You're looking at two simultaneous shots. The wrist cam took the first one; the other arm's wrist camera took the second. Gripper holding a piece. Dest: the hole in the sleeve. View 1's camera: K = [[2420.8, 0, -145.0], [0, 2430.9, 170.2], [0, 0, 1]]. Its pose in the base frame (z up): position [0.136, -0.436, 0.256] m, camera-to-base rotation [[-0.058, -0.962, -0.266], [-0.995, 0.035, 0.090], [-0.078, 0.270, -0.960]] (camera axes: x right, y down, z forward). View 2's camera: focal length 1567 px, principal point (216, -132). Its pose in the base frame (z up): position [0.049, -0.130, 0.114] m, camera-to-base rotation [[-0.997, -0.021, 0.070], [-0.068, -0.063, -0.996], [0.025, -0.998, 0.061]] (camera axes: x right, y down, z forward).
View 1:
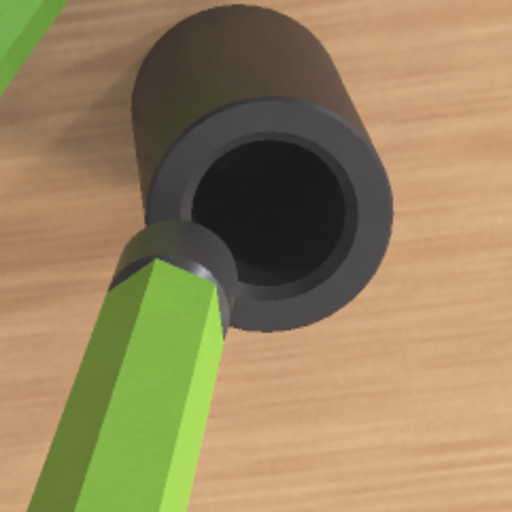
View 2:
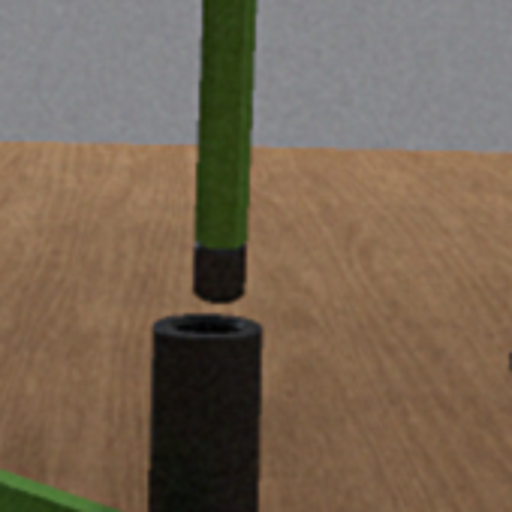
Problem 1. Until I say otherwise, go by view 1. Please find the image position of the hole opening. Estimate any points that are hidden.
(269, 217)

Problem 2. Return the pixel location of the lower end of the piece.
(178, 273)

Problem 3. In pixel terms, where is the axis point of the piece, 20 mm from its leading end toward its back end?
(154, 355)

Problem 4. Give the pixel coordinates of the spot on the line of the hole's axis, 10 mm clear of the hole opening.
(278, 250)

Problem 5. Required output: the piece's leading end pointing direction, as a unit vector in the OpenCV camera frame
[0.22, -0.29, 0.93]

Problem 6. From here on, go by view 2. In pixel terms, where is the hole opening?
(207, 325)

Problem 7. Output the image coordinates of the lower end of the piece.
(218, 296)

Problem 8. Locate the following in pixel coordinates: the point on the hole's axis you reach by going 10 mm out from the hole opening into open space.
(209, 275)

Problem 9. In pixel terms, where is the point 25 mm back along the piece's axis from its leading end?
(223, 172)

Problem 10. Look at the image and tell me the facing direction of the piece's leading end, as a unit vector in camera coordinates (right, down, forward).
[-0.04, 1.00, 0.09]

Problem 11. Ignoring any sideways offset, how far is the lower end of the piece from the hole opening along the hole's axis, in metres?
0.0077 m

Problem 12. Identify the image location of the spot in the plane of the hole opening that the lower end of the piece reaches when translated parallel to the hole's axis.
(217, 335)

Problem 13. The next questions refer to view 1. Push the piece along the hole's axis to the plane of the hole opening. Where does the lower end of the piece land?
(173, 247)

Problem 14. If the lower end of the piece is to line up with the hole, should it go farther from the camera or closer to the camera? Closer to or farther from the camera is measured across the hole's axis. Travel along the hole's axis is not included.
closer

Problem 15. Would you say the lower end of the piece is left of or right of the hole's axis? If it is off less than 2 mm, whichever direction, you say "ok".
left

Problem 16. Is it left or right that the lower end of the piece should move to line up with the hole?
right

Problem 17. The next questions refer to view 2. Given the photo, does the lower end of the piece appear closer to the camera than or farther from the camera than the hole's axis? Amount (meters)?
0.0089 m closer

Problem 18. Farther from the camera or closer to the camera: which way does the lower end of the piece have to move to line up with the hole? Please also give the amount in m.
0.0089 m farther
